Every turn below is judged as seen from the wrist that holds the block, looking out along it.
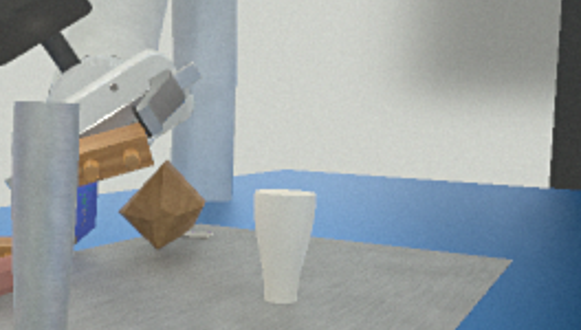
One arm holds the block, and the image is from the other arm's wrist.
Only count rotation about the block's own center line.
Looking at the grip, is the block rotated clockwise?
no
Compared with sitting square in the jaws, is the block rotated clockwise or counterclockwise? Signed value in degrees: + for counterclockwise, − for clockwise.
17
